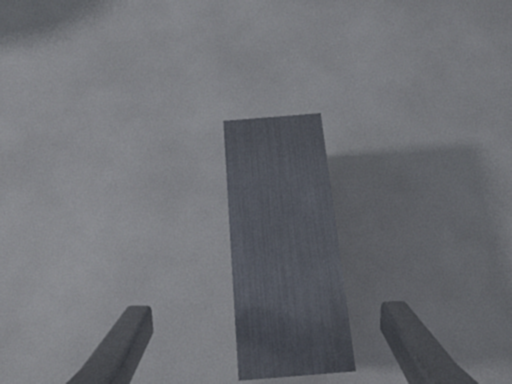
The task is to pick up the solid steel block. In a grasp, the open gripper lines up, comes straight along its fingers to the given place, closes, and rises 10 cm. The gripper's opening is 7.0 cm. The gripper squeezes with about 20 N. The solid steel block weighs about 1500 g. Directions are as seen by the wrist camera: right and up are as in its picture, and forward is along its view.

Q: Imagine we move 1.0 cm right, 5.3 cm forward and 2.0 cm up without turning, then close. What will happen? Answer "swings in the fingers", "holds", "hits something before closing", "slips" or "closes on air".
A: holds

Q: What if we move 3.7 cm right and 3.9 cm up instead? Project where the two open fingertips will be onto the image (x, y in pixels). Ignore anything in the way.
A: [273, 195] and [502, 190]

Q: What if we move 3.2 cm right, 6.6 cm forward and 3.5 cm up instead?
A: [256, 202] and [407, 199]

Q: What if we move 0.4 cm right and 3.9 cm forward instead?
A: [187, 290] and [361, 287]

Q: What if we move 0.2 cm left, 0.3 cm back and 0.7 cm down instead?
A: [144, 344] and [376, 341]

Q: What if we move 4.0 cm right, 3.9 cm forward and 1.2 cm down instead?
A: [276, 321] and [452, 319]

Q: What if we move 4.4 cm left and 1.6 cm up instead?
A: [11, 270] and [237, 265]
